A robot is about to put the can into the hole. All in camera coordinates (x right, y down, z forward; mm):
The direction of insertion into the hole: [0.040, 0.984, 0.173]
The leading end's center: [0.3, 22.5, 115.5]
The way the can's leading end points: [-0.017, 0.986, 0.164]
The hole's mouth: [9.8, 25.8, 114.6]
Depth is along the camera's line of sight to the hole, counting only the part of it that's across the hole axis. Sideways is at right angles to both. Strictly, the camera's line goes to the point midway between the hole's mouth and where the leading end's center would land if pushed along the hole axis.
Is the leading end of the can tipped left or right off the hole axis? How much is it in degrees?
3 degrees left

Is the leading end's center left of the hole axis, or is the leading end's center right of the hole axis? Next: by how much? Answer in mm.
9.4 mm left

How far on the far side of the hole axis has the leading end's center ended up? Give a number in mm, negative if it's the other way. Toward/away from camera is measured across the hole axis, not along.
1.2

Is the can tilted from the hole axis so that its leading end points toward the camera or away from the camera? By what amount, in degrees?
1 degree toward
